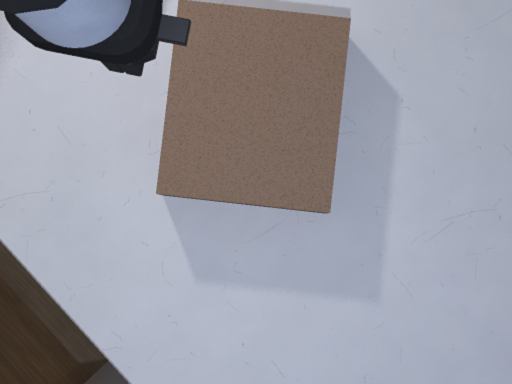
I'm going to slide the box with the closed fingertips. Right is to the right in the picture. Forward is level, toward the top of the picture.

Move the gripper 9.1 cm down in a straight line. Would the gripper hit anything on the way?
No
